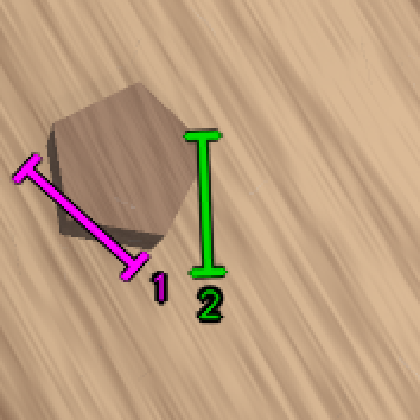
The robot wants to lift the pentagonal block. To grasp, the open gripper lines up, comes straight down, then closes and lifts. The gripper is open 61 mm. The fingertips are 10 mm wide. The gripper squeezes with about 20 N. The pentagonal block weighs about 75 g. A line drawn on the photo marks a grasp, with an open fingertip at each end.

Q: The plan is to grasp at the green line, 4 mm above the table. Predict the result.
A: It slips out as the fingers close.
